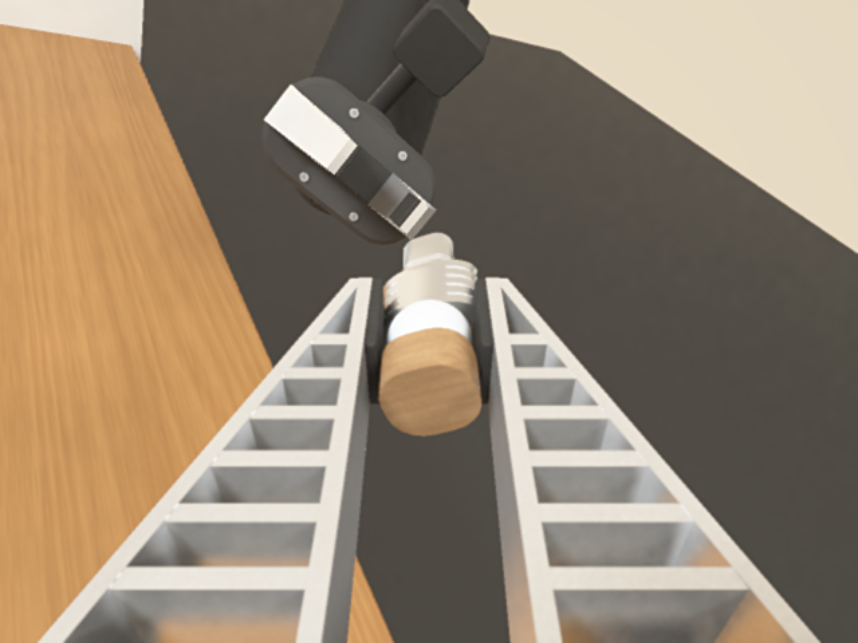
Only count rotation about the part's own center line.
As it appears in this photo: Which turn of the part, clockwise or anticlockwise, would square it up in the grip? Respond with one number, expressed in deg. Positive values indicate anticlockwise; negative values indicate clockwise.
-18.8
